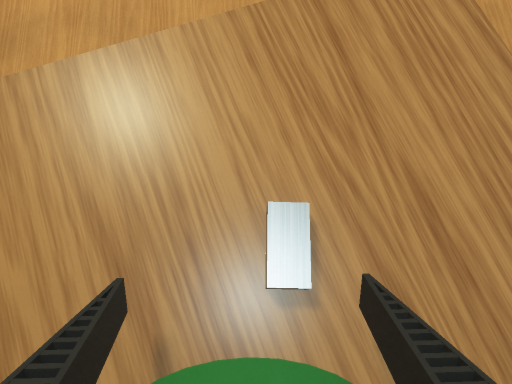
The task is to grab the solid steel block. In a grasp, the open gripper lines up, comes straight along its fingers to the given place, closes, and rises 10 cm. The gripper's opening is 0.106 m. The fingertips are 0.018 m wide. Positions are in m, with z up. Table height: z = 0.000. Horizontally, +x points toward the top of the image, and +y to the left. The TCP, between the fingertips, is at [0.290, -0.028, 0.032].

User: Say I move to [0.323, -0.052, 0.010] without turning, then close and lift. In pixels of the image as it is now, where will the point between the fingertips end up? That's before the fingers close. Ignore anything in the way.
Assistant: [290, 231]

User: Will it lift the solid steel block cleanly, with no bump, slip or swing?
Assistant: Yes
